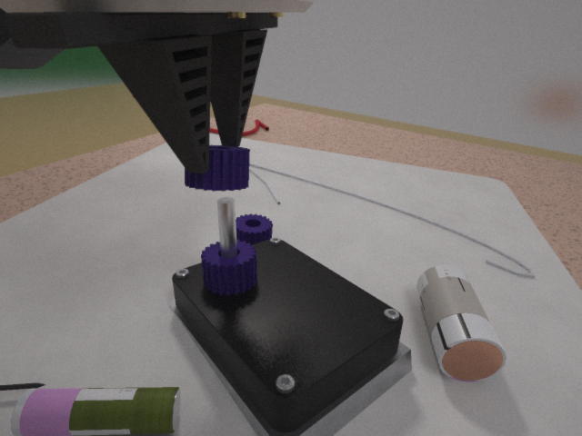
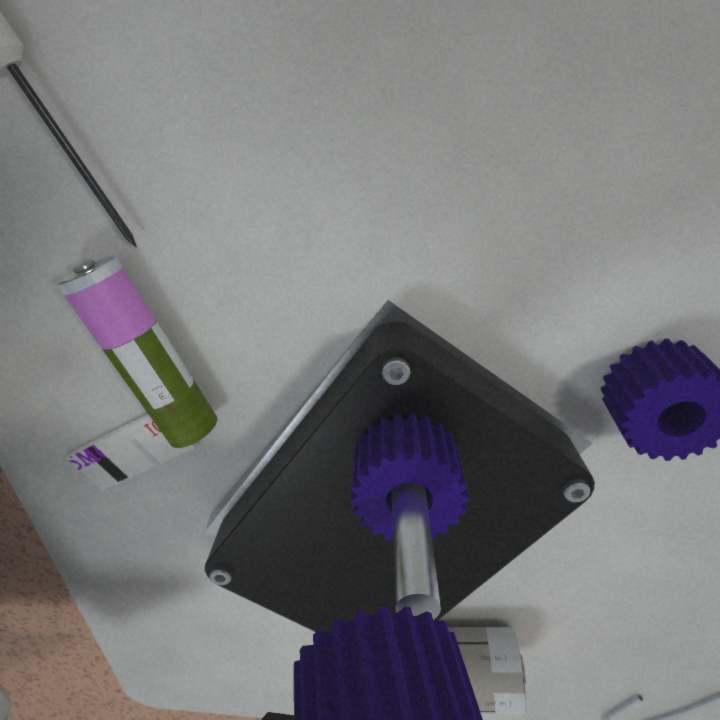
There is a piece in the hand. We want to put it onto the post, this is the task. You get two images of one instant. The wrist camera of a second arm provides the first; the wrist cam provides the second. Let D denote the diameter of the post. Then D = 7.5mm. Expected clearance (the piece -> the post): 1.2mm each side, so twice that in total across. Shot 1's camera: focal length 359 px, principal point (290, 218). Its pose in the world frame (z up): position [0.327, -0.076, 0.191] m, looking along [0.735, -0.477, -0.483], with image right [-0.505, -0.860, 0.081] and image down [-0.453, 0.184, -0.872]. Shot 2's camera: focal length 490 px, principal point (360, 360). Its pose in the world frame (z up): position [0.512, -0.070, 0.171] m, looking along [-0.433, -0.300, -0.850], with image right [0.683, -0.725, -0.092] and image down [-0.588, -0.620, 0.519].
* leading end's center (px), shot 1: (217, 185)
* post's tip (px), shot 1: (225, 200)
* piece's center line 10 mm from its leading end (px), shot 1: (217, 160)
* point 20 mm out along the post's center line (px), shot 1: (222, 154)
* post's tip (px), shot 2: (418, 609)
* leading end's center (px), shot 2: (376, 662)
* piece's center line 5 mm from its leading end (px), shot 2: (382, 697)
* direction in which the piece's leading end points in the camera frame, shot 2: [-0.14, -0.44, 0.89]
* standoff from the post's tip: 9.1 mm
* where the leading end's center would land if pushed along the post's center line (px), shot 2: (376, 608)
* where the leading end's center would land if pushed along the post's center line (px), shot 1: (218, 206)
